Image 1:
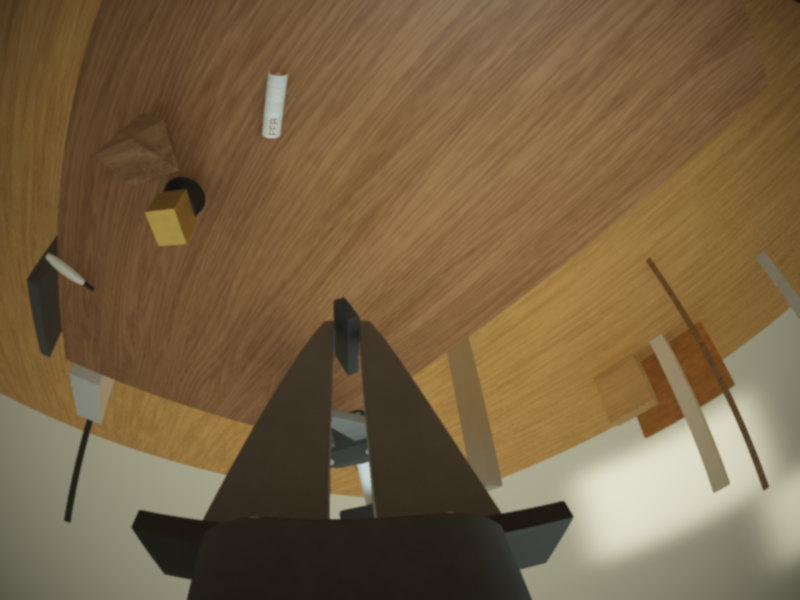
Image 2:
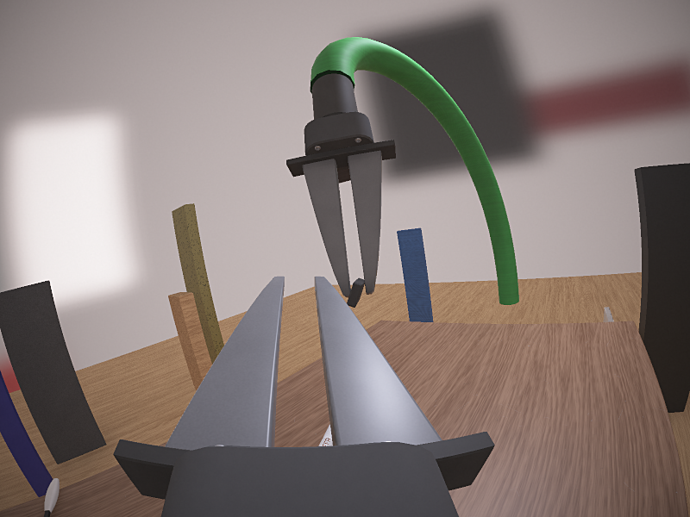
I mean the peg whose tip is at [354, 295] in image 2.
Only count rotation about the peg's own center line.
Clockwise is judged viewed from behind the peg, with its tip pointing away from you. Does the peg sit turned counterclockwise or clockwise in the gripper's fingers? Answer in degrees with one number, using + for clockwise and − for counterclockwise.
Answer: -27
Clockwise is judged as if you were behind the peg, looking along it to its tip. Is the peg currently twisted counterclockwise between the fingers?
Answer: Yes
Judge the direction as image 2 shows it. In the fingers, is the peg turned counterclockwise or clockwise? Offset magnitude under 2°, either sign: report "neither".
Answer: Clockwise
